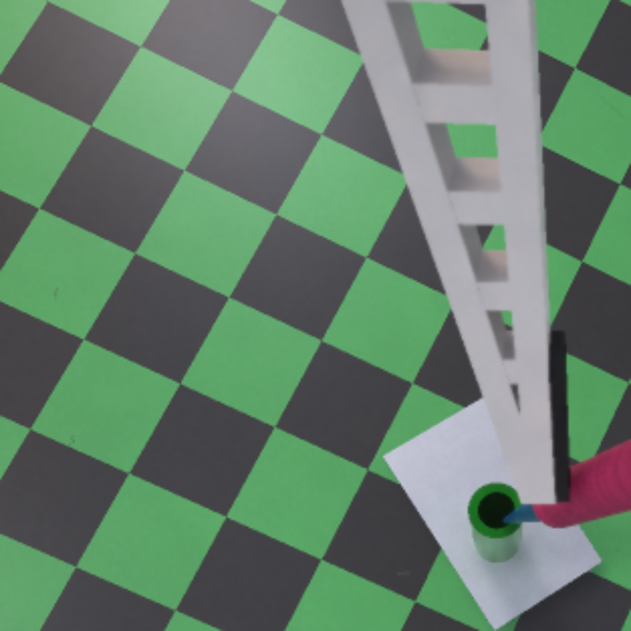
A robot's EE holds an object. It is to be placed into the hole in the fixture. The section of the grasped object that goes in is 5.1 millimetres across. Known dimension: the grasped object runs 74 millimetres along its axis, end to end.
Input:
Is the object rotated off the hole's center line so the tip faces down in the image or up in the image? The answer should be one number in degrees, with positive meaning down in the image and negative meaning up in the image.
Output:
-3

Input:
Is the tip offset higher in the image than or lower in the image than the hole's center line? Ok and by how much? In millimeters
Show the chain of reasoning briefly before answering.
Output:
Tip at (505, 520), hole at (496, 510)
Gap along the axis ≈ 1.7 mm
Pushed straight in, it lands at (505, 521)
Its miss has a component of 11.2 px down in the image
Scale that way ≈ 5.8 px/mm
Offset = 11.2 / 5.8 = 1.9 mm
Final answer: lower, 1.9 mm

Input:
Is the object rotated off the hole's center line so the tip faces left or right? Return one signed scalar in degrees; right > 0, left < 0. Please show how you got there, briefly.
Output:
Tip at (505, 520)
50 mm back along its center line: (598, 487)
If it were straight, that would be at (508, 463)
The difference has a component of 90.5 px right
At about 8.31 px/mm, that's 90.5 / 8.31 = 10.9 mm
Its tail end leans asin(10.9 / 50) = 13° that way, so its tip points left
Final answer: -13

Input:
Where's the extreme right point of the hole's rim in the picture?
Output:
(515, 510)

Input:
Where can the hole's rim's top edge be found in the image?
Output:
(497, 492)

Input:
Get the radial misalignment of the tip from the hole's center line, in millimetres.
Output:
2.5 mm
